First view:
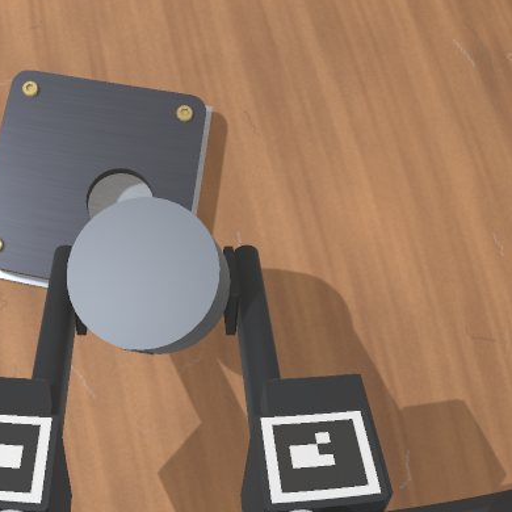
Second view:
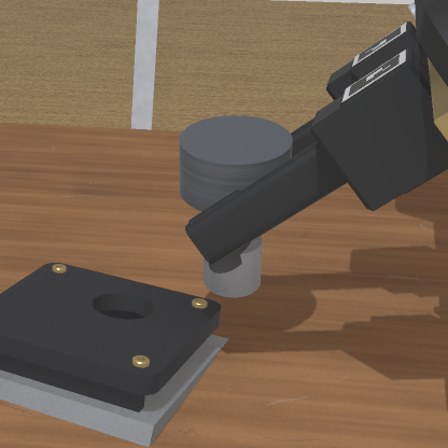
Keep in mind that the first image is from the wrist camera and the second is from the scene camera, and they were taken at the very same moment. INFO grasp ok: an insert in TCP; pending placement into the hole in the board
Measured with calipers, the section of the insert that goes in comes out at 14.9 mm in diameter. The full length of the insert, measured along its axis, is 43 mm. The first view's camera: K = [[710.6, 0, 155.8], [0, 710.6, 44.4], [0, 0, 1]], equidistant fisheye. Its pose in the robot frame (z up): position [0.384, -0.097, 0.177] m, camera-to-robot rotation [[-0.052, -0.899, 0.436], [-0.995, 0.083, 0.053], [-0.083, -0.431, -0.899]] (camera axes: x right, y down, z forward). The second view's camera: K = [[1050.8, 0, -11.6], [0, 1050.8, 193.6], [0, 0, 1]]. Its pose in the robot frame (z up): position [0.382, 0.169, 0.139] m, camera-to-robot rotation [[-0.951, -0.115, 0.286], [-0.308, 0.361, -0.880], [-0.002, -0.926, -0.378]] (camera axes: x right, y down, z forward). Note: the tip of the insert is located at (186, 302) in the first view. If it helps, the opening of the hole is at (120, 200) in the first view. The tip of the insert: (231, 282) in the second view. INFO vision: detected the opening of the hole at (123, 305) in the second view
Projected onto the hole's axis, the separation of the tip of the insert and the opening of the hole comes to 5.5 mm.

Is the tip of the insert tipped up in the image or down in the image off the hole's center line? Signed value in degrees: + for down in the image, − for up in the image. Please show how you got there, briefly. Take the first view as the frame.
Tip at (186, 302)
30 mm back along its center line: (157, 283)
If it were straight, that would be at (192, 291)
The difference has a component of 8.6 px up in the image
At about 5.14 px/mm, that's 8.6 / 5.14 = 1.7 mm
Its rear end leans asin(1.7 / 30) = 3° that way, so its tip points down in the image
Answer: 3

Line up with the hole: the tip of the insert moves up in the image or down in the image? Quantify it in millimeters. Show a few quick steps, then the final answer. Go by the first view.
Tip at (186, 302), hole at (120, 200)
Gap along the axis ≈ 5.5 mm
Pushed straight in, it lands at (185, 303)
Its miss has a component of 103.1 px down in the image
Scale that way ≈ 4.05 px/mm
Offset = 103.1 / 4.05 = 25.5 mm
Answer: Up, 25.5 mm

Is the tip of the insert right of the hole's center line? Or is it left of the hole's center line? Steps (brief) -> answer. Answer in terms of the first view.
Tip at (186, 302), hole at (120, 200)
Gap along the axis ≈ 5.5 mm
Pushed straight in, it lands at (185, 303)
Its miss has a component of 65.6 px right
Scale that way ≈ 4.14 px/mm
Offset = 65.6 / 4.14 = 15.8 mm
Answer: Right
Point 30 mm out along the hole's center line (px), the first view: (113, 170)
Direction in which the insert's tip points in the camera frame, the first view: [0.22, 0.46, 0.86]
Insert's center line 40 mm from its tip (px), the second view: (235, 149)
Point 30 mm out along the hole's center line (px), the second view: (132, 198)
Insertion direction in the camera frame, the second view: [-0.04, 0.95, 0.31]
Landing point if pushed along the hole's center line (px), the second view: (229, 301)
